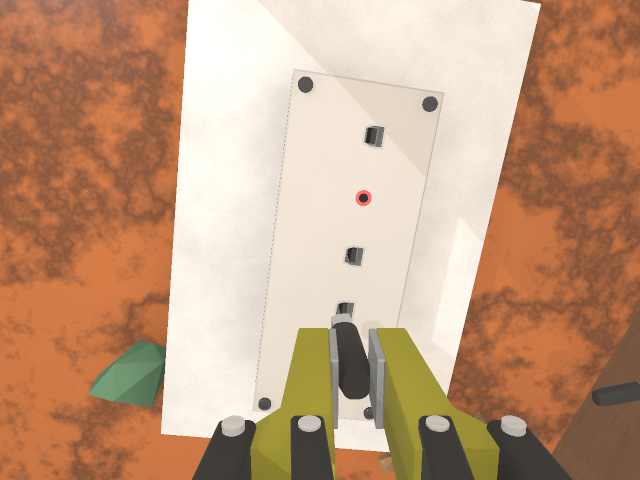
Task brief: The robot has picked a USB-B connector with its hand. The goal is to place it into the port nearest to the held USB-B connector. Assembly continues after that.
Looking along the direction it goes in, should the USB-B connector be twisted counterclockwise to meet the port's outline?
No.
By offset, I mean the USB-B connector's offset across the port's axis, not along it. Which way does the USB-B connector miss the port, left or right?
left
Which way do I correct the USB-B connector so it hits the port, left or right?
right
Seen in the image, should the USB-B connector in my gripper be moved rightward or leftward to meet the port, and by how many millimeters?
Rightward, 3.2 mm
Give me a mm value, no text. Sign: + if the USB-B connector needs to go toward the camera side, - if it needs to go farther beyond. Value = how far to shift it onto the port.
-5.4
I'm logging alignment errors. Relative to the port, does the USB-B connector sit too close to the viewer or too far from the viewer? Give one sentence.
It sits too close to the viewer.
